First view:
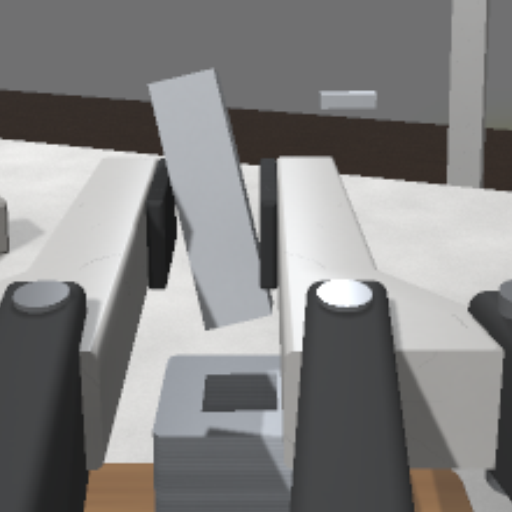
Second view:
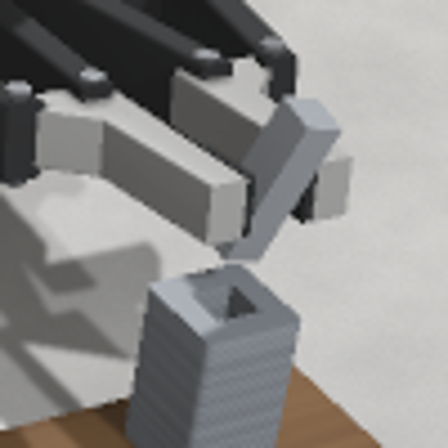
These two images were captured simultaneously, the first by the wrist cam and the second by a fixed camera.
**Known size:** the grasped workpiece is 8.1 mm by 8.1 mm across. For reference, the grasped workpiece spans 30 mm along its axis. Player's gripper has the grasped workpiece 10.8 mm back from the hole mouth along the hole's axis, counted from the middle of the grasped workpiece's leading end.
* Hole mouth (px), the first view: [240, 391]
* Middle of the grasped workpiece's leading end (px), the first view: [240, 315]
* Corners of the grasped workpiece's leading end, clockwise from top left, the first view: [211, 316], [273, 301], [272, 314], [205, 330]
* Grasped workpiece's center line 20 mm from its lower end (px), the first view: [203, 156]
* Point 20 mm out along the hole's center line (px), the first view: [239, 240]
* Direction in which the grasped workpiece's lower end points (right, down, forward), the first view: [0.23, 0.97, -0.07]
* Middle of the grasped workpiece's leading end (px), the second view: [229, 245]
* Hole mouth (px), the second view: [225, 302]
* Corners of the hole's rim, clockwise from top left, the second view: [188, 294], [231, 283], [261, 311], [218, 321]
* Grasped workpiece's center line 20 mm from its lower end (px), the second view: [284, 158]
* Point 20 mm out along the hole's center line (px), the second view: [243, 204]
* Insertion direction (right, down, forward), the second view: [-0.15, 0.86, 0.49]
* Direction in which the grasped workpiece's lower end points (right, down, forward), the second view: [-0.45, 0.75, 0.49]
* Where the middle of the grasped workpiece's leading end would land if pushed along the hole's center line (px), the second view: [220, 298]
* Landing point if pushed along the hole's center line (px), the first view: [240, 397]
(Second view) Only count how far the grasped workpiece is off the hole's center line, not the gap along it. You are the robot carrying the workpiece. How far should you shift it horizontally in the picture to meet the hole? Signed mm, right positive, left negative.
+1.0 mm
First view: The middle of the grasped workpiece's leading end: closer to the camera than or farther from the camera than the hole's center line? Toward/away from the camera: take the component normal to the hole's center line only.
Closer
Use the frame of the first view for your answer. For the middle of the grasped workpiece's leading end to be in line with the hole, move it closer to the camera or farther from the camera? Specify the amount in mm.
1.5 mm farther
